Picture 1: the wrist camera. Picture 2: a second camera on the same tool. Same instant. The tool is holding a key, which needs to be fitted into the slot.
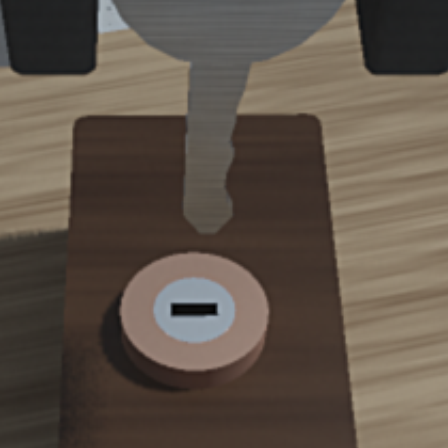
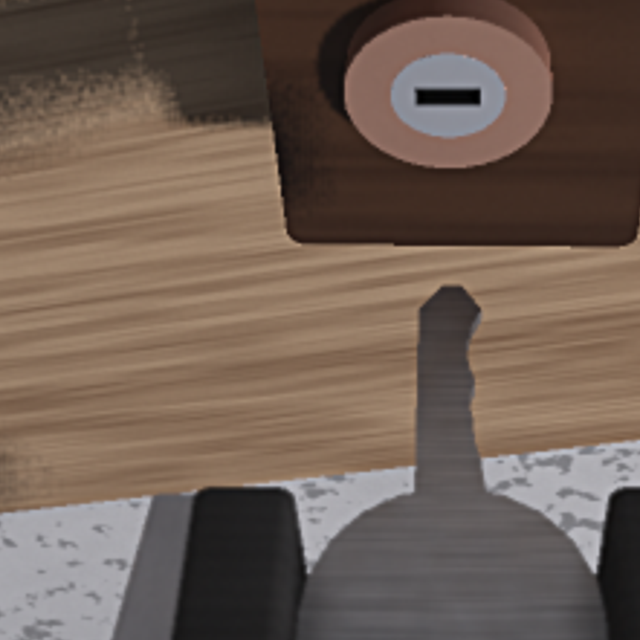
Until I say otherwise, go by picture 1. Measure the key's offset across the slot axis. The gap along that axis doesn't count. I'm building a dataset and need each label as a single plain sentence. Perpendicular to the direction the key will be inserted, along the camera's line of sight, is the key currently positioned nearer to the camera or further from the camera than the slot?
It is positioned nearer to the camera.
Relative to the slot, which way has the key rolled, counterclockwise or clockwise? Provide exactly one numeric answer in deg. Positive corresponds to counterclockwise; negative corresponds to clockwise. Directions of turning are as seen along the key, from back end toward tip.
0
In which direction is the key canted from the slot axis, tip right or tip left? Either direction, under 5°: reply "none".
none
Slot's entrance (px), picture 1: (194, 309)
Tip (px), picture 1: (207, 227)
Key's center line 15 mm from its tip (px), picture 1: (216, 122)
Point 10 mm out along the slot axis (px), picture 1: (197, 261)
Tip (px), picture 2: (451, 291)
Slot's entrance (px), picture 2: (448, 96)
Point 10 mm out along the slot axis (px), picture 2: (446, 162)
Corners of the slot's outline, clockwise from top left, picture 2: (414, 87), (481, 87), (480, 105), (415, 105)
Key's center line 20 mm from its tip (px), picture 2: (451, 469)
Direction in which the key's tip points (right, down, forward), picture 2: [0.00, -0.70, 0.72]
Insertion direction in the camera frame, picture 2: [0.01, -0.70, 0.72]
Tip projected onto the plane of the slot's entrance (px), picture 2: (453, 135)
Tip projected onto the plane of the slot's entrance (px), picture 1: (199, 341)
